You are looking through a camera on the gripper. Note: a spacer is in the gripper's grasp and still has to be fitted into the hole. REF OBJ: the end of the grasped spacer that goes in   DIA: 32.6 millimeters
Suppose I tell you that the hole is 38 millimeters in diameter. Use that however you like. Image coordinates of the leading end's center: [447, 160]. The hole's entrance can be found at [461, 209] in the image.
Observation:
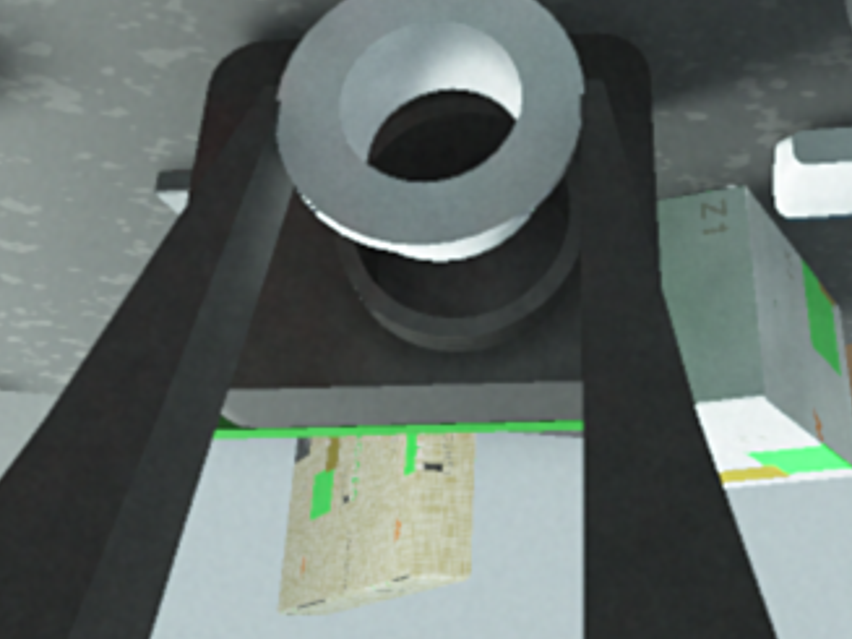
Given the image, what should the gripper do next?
It's lined up and straight, so push it straight in.
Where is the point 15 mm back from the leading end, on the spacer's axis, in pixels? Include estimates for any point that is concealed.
[436, 118]
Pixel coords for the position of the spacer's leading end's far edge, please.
[423, 74]
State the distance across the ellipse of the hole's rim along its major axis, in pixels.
220
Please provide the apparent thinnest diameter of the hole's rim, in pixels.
201
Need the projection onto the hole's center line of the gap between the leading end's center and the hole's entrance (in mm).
21.1
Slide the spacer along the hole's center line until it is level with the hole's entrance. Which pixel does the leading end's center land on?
[461, 209]
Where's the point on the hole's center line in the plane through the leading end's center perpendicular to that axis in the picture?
[447, 160]
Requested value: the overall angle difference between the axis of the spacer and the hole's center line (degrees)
0
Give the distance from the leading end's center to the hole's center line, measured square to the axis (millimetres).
0.1
